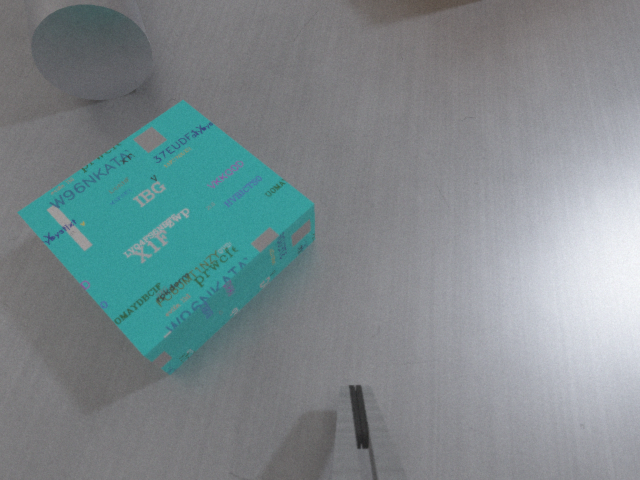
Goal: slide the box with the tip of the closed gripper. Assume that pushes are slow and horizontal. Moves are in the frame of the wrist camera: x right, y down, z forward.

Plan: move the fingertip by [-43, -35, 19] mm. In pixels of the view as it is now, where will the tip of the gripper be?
[212, 262]

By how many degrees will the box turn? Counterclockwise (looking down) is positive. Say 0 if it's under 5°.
0
